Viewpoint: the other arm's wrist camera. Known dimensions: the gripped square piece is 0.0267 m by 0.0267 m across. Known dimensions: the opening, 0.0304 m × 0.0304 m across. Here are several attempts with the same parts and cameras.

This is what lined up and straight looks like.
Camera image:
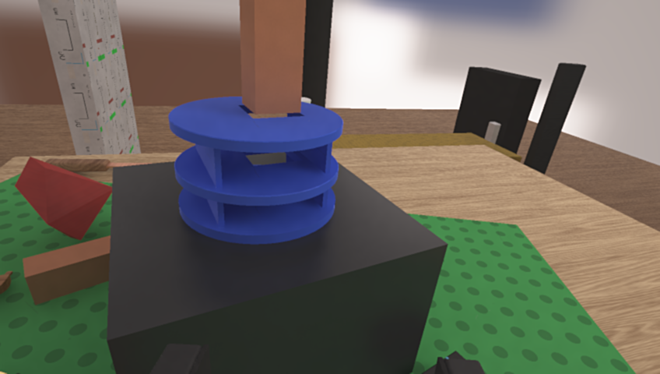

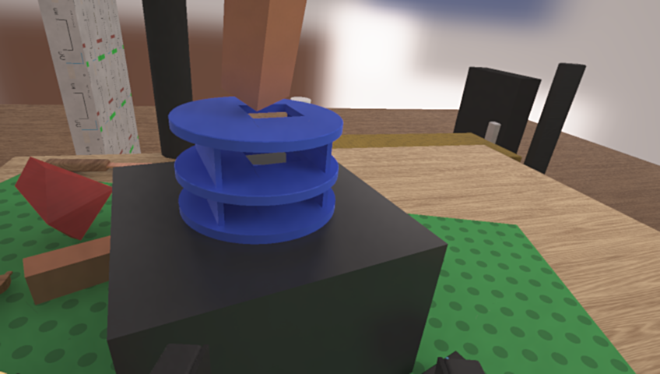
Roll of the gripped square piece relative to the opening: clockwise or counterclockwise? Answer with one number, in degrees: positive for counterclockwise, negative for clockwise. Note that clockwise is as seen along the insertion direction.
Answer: 30
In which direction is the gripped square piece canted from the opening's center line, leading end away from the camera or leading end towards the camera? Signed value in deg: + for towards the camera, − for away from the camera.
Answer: -20
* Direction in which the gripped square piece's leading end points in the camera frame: [-0.24, 0.68, 0.69]
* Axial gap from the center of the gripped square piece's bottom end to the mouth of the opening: 10.8 mm
